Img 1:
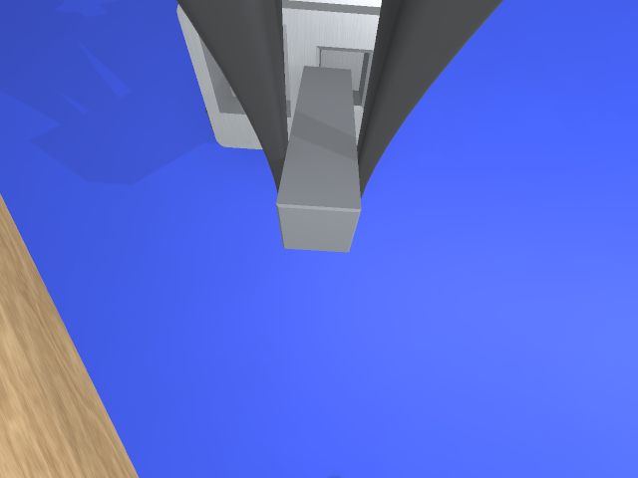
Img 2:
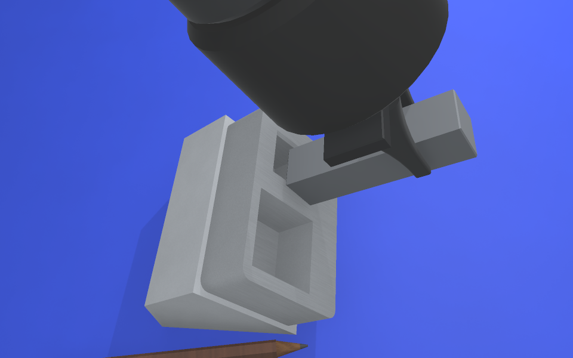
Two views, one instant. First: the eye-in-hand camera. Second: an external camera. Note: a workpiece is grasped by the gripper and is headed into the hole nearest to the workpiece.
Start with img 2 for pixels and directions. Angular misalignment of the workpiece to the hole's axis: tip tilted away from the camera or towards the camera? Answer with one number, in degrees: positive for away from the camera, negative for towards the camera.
-4

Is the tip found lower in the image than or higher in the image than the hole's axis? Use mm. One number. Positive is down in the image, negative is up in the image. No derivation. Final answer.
9.1

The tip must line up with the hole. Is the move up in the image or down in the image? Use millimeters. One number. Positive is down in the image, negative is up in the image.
-9.1

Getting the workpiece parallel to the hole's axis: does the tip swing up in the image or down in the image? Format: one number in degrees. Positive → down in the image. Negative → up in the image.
4

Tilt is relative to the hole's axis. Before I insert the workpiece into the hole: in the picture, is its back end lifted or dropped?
Dropped
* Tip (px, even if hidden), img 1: (326, 91)
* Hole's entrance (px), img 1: (342, 80)
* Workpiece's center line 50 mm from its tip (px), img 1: (322, 152)
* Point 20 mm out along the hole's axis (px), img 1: (342, 96)
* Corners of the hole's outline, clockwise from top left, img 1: (319, 50), (370, 54), (361, 107), (317, 104)
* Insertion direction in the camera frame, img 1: [0.04, -0.76, 0.65]
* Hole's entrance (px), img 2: (291, 162)
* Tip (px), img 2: (298, 178)
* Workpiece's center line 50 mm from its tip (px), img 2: (385, 149)
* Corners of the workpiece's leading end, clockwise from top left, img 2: (288, 151), (310, 171), (308, 204), (285, 185)
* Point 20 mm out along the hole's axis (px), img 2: (321, 149)
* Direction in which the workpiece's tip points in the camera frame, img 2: [-0.82, 0.27, 0.51]
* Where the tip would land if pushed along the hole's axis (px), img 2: (297, 178)
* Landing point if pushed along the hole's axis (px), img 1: (326, 90)
